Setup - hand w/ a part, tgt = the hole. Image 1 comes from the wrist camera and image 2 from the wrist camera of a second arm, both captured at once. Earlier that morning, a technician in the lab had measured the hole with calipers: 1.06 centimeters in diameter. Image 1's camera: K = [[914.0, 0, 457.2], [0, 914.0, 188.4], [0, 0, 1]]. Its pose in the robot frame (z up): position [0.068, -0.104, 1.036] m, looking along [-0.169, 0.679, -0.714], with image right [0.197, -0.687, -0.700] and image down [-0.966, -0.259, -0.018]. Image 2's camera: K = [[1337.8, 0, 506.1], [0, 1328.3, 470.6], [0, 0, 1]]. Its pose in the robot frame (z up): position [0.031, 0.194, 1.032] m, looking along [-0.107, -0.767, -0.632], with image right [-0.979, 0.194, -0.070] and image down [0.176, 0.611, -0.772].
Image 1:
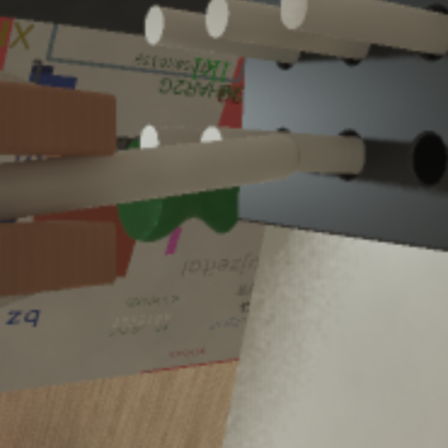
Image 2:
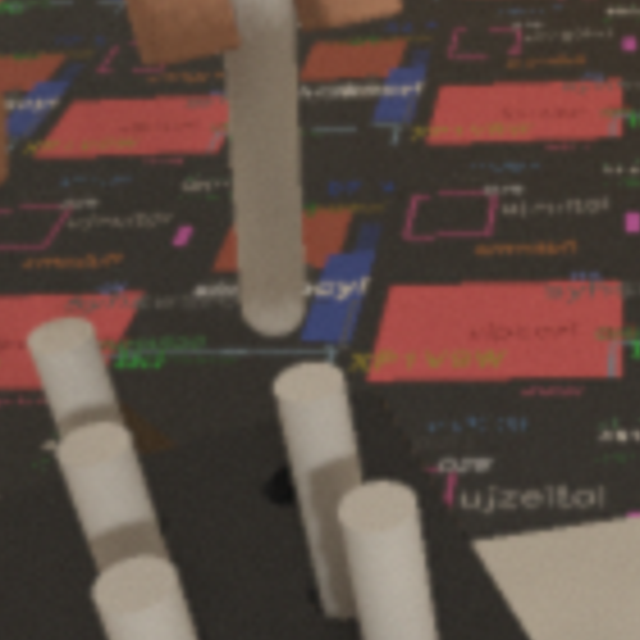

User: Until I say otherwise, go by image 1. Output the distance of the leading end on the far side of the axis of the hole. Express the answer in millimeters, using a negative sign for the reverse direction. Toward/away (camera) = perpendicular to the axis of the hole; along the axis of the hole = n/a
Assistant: 4.7
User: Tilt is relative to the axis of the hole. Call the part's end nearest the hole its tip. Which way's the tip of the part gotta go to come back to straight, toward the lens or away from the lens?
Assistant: Toward
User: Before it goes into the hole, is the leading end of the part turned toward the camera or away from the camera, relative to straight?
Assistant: away
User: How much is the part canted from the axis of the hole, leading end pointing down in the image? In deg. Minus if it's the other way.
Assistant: -8.3
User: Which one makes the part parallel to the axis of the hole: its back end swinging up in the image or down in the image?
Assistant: up
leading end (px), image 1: (295, 154)
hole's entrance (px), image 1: (427, 159)
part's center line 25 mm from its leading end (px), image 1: (176, 169)
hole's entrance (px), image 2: (298, 480)
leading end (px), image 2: (274, 331)
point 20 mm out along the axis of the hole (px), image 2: (274, 374)
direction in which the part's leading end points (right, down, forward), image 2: [-0.05, 0.82, 0.57]
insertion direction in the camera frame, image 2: [0.07, 0.77, 0.63]
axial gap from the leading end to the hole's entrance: 29.9 mm
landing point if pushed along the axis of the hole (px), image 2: (310, 497)
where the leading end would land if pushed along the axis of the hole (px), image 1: (411, 161)
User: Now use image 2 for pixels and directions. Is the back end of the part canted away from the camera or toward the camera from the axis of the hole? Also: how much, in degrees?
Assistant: 3.0 deg away
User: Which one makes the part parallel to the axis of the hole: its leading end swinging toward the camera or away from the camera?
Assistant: away
